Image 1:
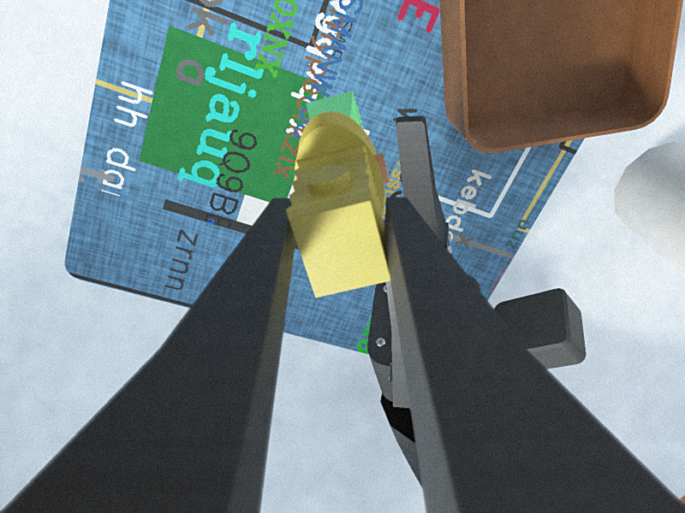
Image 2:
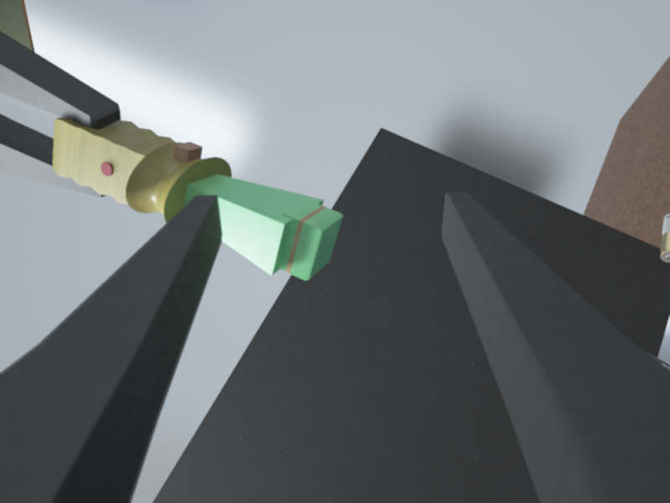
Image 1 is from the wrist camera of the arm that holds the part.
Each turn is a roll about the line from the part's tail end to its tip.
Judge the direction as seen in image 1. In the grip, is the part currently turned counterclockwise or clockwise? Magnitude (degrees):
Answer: Counterclockwise, 14 deg
